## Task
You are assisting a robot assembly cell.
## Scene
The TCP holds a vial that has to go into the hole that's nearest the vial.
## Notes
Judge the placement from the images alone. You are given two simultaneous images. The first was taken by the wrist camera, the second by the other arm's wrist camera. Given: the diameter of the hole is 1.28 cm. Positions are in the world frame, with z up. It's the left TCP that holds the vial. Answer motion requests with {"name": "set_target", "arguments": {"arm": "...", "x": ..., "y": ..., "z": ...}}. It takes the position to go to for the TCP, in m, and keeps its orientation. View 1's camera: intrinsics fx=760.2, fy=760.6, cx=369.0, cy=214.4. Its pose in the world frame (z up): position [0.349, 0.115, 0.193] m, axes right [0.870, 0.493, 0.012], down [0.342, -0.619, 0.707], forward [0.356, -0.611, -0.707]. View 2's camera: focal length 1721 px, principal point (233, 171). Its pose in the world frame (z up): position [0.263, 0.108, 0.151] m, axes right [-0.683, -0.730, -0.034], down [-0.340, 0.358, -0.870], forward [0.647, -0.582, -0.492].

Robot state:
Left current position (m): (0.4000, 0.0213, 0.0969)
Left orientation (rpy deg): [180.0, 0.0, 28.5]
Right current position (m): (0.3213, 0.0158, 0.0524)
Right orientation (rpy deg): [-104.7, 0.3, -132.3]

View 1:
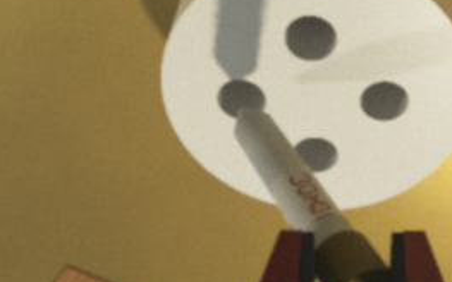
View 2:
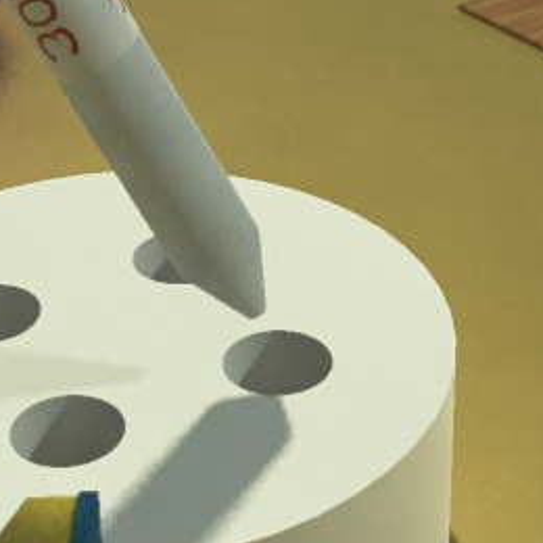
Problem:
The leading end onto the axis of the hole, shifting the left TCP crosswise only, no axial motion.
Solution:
{"name": "set_target", "arguments": {"arm": "left", "x": 0.4000, "y": 0.0183, "z": 0.0969}}
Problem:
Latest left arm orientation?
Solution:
[180.0, 0.0, 28.5]
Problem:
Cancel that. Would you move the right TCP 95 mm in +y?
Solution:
{"name": "set_target", "arguments": {"arm": "right", "x": 0.3213, "y": 0.1108, "z": 0.0524}}
